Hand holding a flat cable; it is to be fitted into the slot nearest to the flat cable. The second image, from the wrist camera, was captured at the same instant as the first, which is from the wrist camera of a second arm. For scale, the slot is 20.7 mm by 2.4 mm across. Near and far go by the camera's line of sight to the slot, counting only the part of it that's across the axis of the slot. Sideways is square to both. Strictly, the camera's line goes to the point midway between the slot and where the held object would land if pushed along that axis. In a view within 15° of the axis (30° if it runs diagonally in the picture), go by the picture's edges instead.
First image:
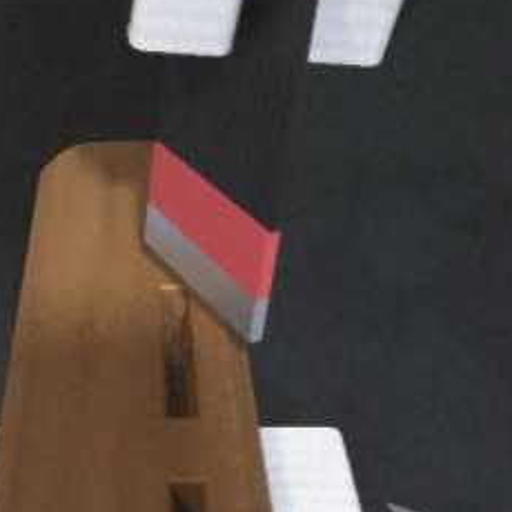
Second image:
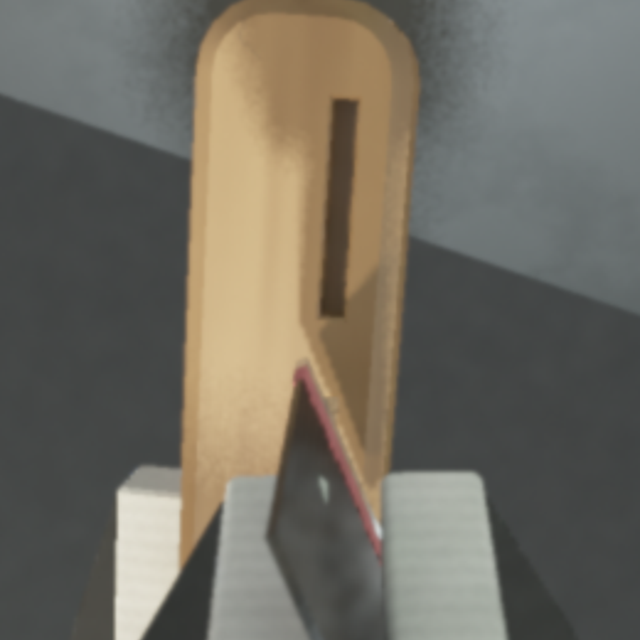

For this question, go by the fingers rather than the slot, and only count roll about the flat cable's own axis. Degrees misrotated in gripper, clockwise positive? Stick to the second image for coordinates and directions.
-21°
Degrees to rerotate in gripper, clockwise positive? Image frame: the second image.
+21°
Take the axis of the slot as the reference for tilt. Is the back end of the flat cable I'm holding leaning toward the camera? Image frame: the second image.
Yes.
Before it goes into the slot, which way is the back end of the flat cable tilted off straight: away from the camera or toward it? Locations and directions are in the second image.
The back end is tilted 2° toward the camera.
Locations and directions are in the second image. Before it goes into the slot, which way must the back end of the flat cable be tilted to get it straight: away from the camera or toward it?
The back end must be tilted 2° away from the camera.
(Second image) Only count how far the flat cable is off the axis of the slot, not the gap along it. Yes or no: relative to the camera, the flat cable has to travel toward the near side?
No
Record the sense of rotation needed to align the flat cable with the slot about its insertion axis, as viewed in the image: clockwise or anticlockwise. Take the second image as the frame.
clockwise
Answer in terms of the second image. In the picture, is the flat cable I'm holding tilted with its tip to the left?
Yes
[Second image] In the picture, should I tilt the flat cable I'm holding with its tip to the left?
No
